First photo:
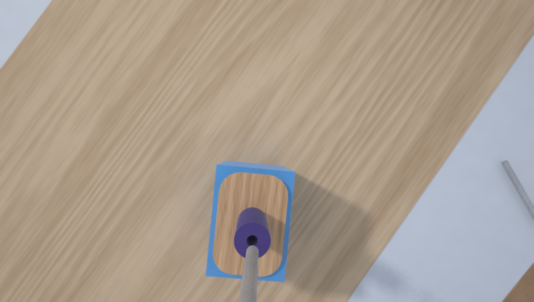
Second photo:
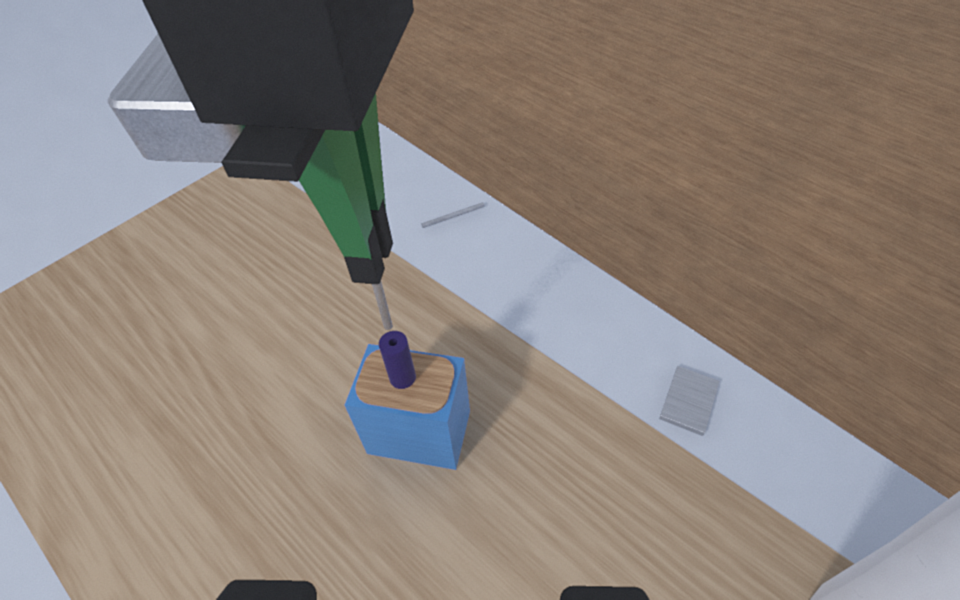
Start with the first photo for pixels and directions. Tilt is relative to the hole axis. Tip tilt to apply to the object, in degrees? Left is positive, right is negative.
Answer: +2°
